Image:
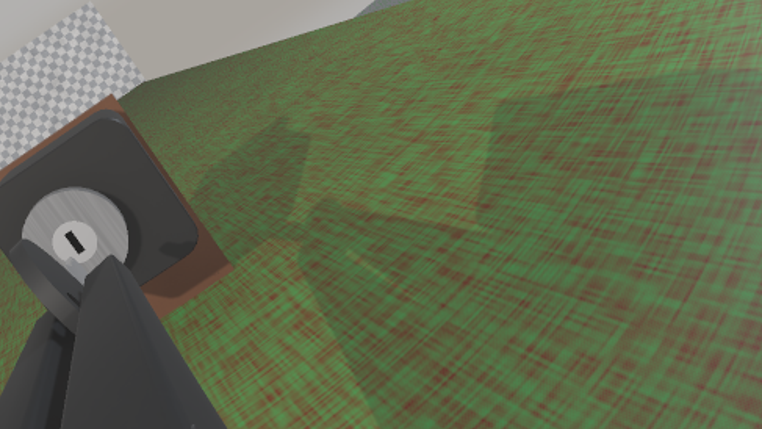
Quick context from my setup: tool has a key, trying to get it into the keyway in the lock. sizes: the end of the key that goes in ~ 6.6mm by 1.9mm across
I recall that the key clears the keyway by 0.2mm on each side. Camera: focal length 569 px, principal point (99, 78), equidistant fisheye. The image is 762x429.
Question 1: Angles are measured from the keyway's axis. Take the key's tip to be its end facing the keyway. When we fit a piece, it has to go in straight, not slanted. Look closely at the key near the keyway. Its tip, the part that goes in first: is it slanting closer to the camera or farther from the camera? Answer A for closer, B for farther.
B

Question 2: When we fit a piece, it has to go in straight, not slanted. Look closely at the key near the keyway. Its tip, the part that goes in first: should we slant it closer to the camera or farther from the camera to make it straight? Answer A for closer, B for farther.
A

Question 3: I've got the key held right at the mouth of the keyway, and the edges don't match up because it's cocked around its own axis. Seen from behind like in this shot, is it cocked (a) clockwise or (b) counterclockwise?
b

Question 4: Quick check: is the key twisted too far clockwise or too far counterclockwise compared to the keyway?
counterclockwise

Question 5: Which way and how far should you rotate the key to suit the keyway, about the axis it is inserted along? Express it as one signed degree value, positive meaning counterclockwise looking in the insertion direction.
-10°

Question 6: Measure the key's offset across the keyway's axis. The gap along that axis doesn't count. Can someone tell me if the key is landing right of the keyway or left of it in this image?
It's landing right of it.

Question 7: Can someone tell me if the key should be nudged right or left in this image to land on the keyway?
It should be nudged left.

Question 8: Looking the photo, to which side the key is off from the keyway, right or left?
Right

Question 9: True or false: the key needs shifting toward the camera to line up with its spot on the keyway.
False
